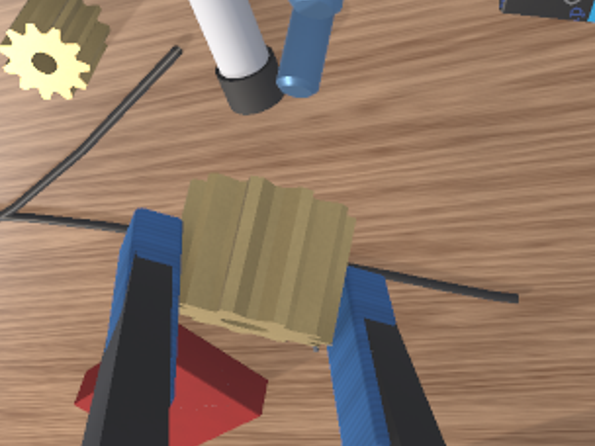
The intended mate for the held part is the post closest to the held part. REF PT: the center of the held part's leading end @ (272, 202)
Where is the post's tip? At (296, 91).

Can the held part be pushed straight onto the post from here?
Yes. It's lined up and straight, so guide it straight on.
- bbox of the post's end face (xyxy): [280, 85, 311, 98]
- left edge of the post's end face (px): (280, 88)
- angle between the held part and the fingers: 42°
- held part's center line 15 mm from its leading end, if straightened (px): (255, 278)
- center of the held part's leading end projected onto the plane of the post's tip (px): (296, 92)
